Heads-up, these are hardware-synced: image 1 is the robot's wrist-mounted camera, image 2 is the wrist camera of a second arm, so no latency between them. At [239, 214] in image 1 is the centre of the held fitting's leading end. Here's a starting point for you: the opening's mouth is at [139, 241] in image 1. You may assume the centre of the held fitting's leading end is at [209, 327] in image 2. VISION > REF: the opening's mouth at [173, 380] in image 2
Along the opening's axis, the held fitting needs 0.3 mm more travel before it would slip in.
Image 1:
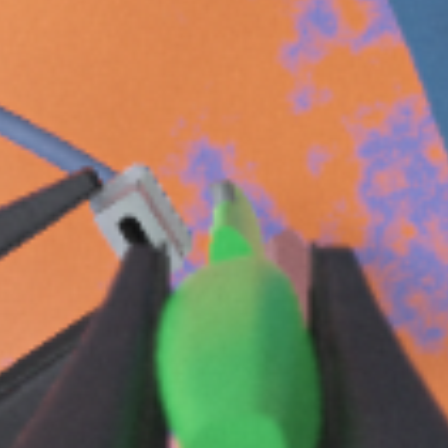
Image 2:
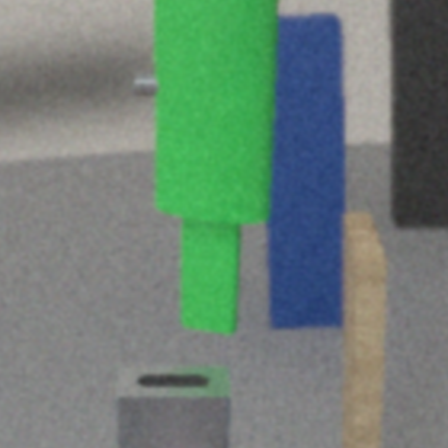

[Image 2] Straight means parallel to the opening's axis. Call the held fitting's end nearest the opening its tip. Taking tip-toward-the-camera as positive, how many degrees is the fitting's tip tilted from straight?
-4 degrees
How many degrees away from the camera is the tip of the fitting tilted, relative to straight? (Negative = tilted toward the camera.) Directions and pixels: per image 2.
4°
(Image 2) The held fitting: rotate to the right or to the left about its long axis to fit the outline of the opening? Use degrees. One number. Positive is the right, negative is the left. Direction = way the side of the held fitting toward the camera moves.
17
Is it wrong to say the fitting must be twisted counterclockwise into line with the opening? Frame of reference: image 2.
No
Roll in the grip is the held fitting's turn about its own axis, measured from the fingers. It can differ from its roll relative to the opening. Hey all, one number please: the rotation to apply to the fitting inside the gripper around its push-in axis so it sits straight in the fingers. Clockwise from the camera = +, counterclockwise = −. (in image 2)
14°
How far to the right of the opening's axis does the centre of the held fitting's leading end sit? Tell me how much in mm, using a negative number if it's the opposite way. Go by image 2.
3.6
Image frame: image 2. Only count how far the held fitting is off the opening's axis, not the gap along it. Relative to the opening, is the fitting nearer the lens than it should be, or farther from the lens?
Farther
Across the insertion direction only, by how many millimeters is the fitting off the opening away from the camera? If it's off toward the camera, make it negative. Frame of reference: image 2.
+12.0 mm
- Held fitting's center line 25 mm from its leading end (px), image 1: [239, 254]
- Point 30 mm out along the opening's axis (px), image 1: [133, 285]
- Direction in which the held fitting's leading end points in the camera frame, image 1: [0.01, -0.23, 0.97]
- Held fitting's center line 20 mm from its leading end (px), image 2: [213, 150]
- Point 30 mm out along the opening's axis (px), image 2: [172, 67]
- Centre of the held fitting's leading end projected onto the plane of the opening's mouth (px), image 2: [209, 329]
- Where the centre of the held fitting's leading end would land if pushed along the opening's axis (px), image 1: [239, 214]
